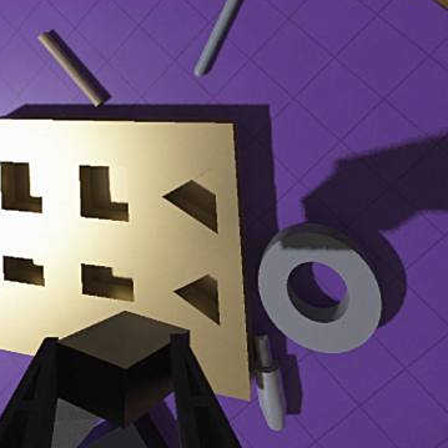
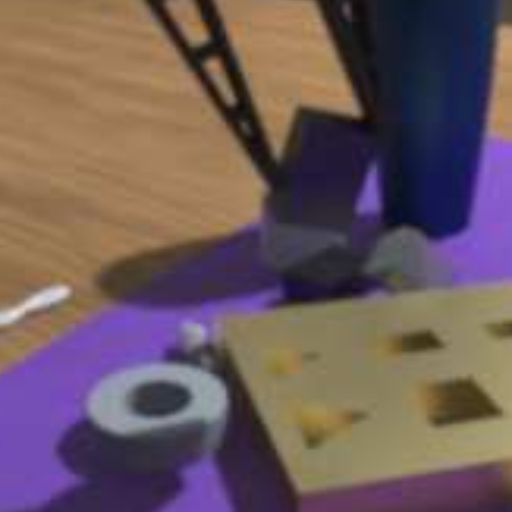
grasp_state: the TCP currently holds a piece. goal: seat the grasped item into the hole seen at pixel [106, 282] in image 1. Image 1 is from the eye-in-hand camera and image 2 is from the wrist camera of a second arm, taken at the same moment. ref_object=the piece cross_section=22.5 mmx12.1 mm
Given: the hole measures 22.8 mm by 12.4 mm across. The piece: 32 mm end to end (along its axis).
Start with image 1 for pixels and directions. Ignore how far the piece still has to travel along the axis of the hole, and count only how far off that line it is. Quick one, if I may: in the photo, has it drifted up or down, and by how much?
Up, 9.9 mm

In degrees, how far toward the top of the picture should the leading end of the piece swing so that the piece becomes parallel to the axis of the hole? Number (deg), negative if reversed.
9.2

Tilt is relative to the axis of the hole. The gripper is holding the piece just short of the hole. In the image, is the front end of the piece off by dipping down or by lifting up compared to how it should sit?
down

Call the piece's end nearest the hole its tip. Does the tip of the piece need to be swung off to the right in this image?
No.

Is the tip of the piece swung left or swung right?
It's swung right.

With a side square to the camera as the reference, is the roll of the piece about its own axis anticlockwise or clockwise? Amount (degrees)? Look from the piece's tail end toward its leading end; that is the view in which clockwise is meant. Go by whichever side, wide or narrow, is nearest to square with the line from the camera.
Clockwise, 34.9°
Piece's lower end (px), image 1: (155, 342)
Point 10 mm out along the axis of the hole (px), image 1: (97, 293)
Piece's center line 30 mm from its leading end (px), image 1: (91, 379)
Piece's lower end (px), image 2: (305, 218)
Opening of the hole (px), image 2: (405, 343)
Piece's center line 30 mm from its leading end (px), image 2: (337, 125)
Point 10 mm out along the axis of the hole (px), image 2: (405, 314)
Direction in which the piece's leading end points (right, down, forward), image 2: [-0.28, 0.91, 0.31]
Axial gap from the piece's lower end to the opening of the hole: 4.86 cm
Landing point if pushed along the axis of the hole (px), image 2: (305, 371)
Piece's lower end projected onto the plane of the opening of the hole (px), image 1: (191, 271)

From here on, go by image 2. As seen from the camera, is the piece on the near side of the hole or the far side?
near

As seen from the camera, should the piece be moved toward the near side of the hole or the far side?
far
